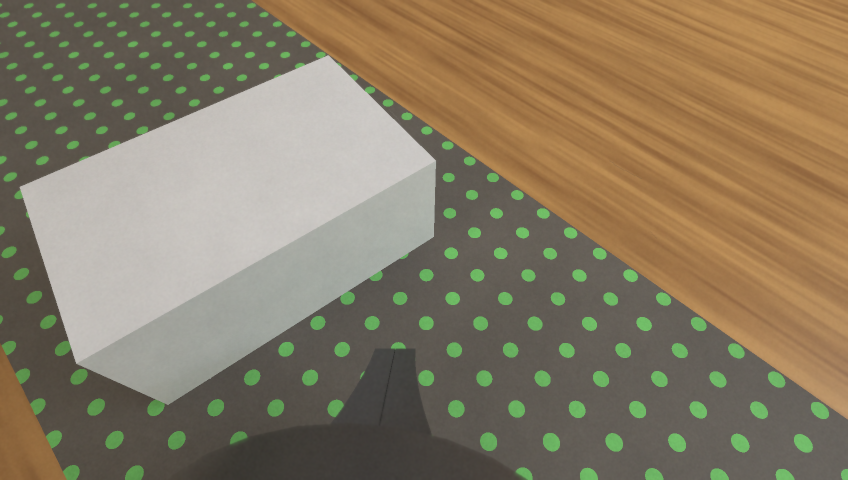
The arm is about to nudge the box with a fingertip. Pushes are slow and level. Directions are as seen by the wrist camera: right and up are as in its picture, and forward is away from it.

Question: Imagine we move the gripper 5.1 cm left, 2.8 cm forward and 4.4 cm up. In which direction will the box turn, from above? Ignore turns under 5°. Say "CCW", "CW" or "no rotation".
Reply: no rotation

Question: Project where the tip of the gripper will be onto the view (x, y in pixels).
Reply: (265, 224)

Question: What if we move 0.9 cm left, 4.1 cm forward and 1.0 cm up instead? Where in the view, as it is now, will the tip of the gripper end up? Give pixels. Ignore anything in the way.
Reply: (380, 307)

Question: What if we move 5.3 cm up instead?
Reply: (395, 191)
